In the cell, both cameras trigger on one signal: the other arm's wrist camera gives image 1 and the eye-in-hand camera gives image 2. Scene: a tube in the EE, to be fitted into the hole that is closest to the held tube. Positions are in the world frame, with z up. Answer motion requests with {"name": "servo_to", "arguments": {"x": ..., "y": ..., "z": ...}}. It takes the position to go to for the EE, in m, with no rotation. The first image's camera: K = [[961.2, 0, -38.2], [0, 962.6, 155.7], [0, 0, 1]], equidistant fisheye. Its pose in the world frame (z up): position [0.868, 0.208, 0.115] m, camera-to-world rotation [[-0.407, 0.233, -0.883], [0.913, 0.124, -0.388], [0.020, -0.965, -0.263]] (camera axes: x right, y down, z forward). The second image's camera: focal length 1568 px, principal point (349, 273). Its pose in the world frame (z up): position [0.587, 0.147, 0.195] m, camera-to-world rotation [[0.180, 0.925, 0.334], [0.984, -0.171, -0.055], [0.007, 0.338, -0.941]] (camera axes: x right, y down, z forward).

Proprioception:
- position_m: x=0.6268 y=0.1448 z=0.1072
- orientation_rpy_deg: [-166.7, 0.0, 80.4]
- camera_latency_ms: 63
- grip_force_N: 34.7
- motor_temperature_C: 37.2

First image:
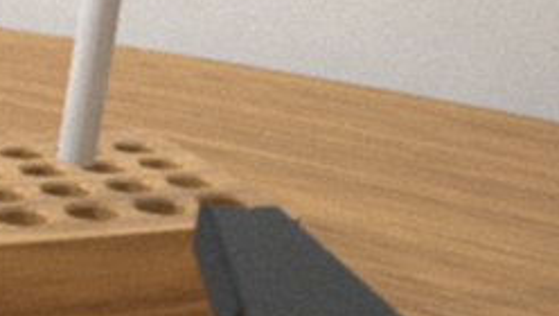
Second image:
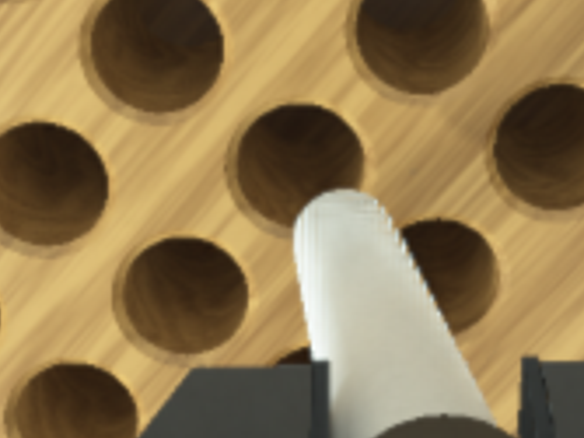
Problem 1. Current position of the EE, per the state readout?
x=0.6268 y=0.1448 z=0.1072
